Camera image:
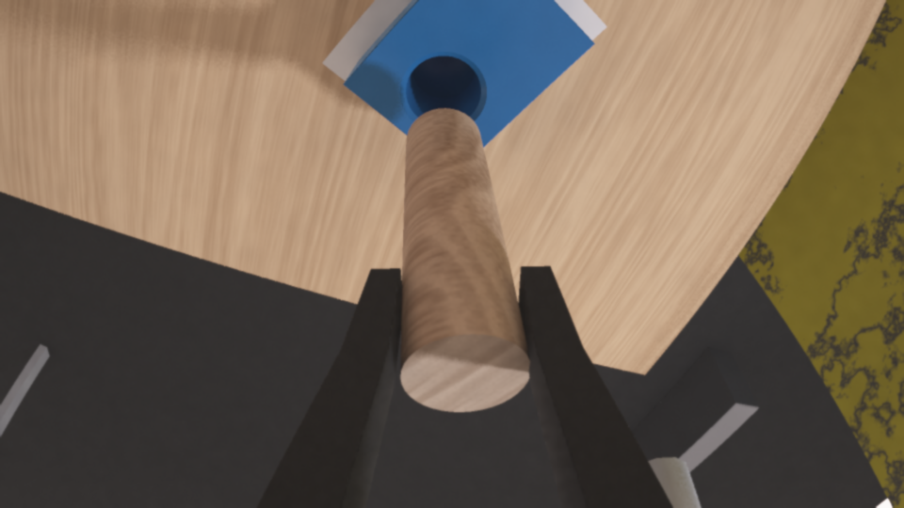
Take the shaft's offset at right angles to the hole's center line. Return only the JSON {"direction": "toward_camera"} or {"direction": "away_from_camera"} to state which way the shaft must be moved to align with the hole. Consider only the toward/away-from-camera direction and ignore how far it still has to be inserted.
{"direction": "toward_camera"}
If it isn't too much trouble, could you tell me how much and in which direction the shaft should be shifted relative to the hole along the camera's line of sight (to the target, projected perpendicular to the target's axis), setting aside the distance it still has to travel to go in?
8.9 mm toward the camera
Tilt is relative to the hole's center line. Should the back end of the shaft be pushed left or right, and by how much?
Left, 2°
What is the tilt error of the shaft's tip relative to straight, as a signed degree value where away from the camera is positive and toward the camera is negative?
-5°
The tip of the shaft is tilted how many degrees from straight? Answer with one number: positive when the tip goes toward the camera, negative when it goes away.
+5°
